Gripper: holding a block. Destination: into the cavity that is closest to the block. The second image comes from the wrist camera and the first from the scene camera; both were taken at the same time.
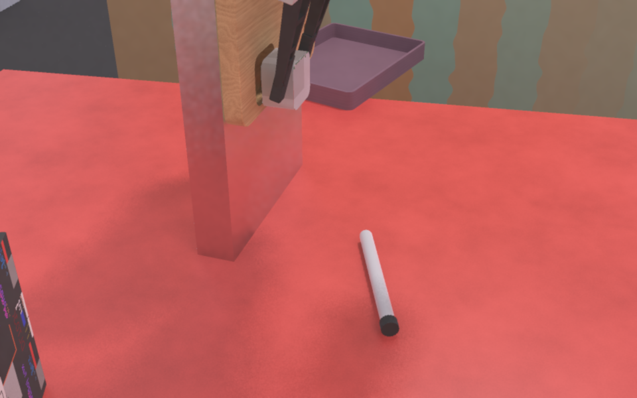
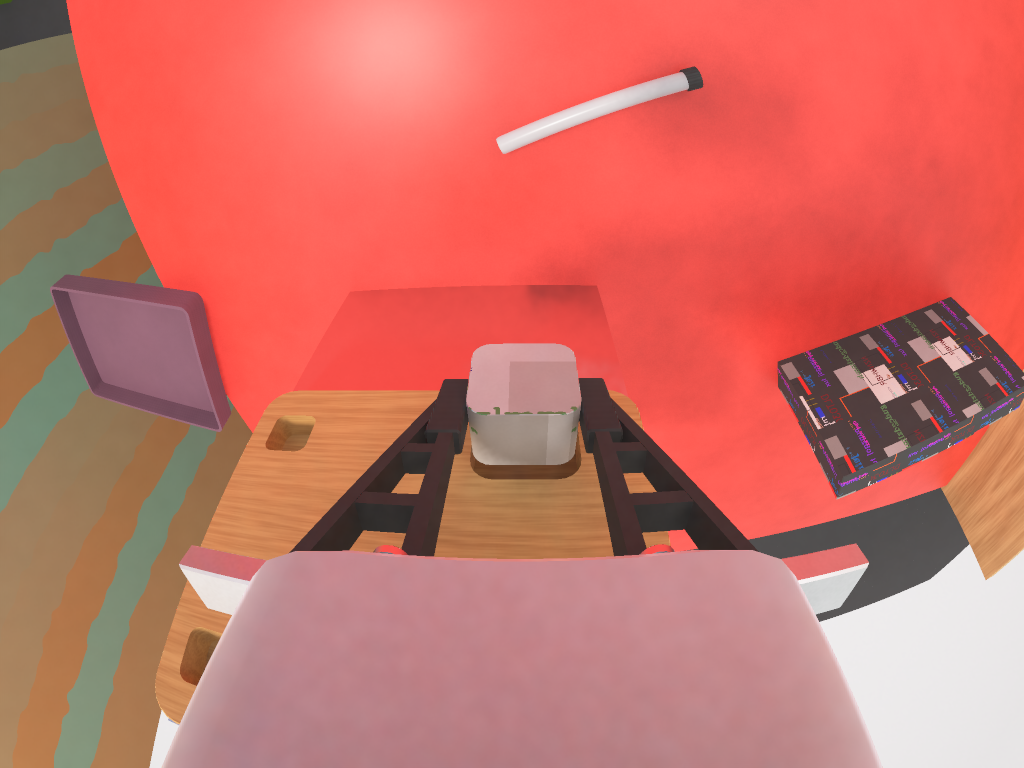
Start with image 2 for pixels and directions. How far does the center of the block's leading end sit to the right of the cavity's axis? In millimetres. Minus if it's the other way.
-0.6

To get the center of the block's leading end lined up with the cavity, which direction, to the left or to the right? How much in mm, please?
Right, 0.6 mm

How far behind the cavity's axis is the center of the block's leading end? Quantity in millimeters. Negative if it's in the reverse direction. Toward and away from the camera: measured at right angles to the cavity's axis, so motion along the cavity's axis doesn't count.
1.2

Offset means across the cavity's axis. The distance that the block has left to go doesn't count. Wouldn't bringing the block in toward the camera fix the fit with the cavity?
Yes

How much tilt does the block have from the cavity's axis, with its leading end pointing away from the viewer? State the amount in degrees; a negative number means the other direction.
0
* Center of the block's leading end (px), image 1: x=270, y=76
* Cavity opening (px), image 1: x=265, y=74
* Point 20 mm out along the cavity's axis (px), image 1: x=296, y=78
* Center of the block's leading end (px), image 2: x=523, y=426
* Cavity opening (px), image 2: x=525, y=436
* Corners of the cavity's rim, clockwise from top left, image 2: x=476, y=400, x=574, y=399, x=583, y=478, x=468, y=479
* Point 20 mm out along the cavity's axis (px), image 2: x=525, y=388
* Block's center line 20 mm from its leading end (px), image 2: x=523, y=377
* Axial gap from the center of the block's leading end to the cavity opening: 3.1 mm
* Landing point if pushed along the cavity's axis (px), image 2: x=523, y=433
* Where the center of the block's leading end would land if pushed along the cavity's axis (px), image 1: x=265, y=76
